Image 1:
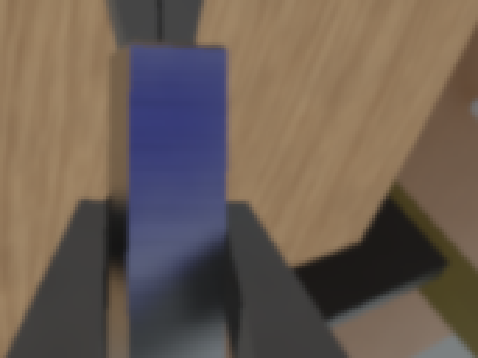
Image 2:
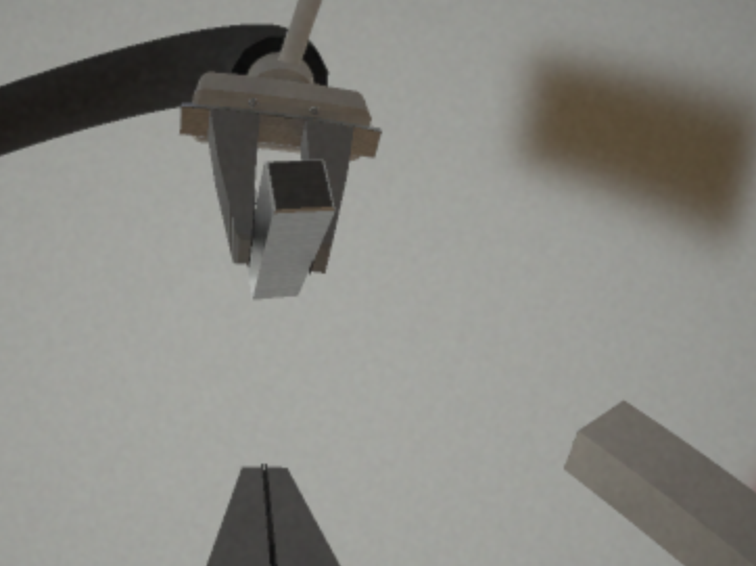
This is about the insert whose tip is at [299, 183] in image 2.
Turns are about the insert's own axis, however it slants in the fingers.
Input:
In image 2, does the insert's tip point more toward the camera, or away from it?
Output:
Toward

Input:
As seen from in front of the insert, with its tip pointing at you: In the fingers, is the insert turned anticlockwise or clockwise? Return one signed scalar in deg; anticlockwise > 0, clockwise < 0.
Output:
12
